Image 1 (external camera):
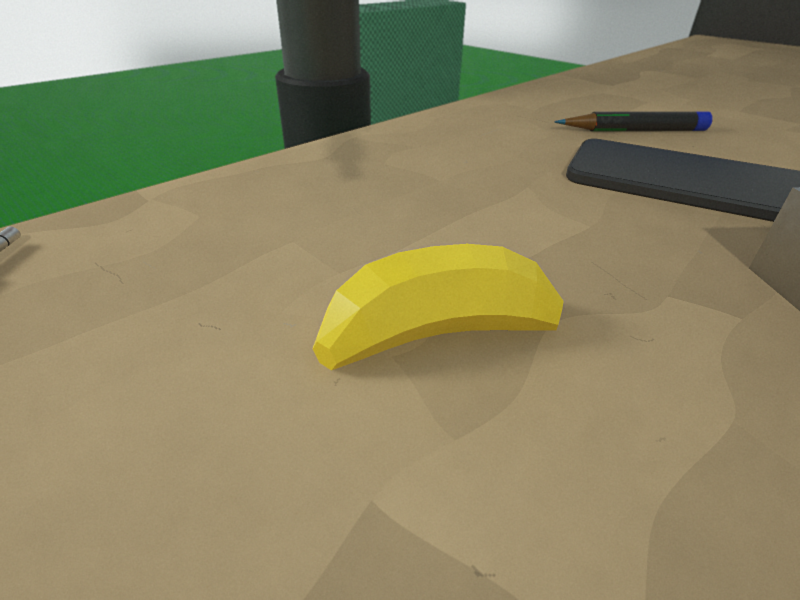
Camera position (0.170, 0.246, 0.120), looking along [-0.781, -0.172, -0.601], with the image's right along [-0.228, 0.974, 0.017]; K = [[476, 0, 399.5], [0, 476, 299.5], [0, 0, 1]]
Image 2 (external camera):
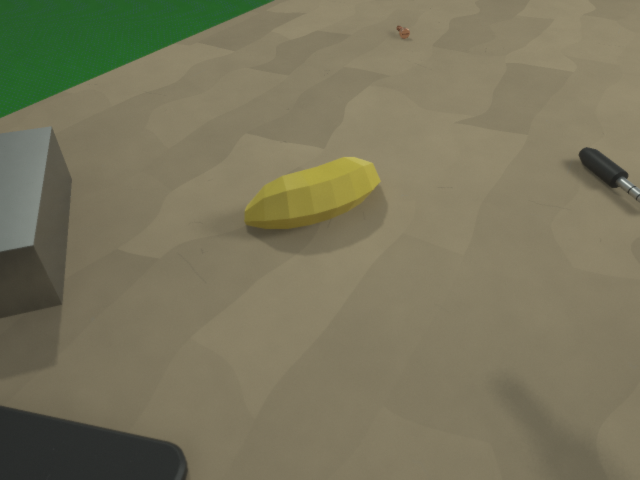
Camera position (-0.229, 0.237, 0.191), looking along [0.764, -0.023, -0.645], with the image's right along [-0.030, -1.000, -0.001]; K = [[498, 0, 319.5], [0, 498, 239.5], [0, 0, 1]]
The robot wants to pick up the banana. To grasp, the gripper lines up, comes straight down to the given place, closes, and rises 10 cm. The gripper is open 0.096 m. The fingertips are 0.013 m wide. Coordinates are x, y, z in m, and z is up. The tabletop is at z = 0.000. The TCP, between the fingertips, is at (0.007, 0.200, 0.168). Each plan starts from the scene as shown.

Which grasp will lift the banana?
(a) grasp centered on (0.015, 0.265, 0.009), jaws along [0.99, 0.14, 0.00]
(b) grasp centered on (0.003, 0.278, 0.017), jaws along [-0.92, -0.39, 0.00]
(a)
